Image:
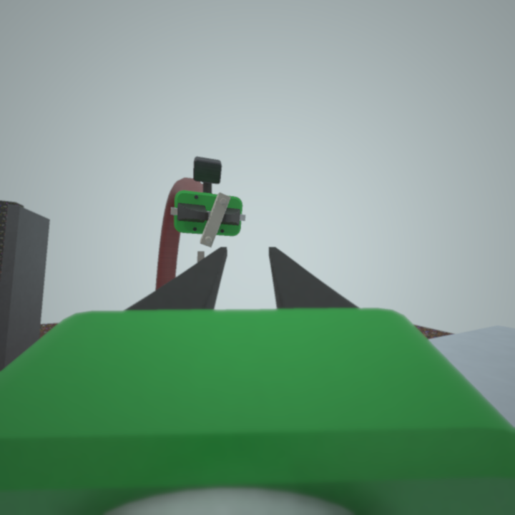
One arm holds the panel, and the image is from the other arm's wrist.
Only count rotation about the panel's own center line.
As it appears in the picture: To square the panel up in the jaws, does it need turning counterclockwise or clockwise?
counterclockwise
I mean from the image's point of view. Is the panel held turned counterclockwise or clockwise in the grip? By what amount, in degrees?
clockwise, 17.3 degrees
